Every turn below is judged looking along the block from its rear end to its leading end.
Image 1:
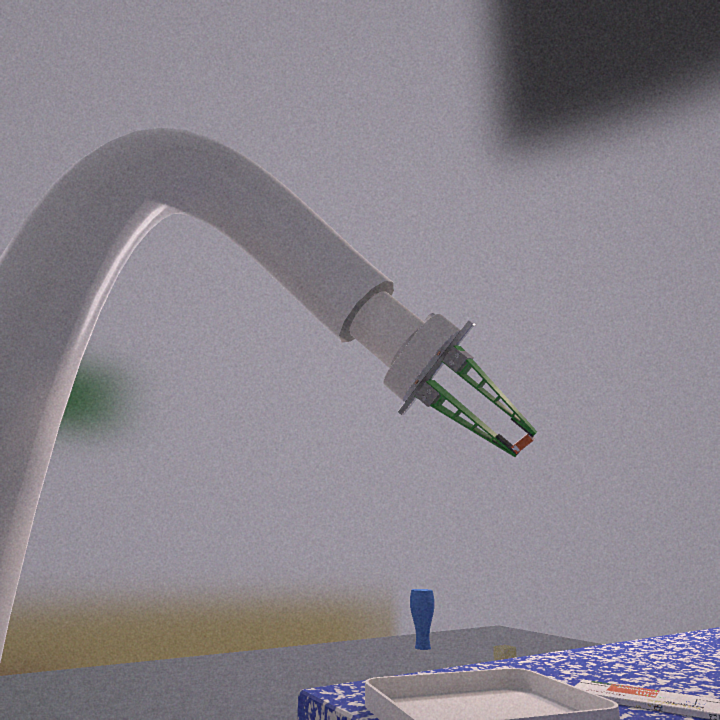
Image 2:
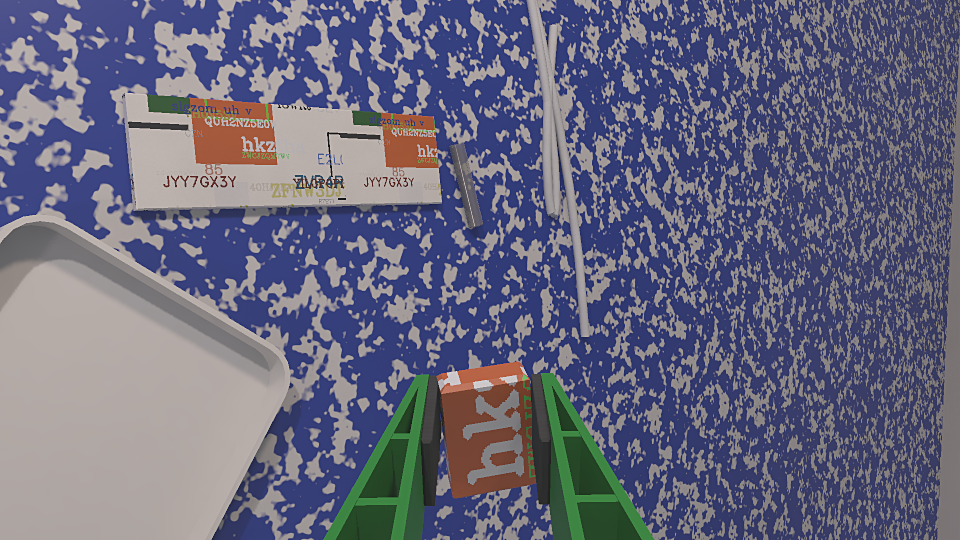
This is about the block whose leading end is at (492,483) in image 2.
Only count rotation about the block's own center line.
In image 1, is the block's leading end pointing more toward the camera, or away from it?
toward
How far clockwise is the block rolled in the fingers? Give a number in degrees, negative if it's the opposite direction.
-10
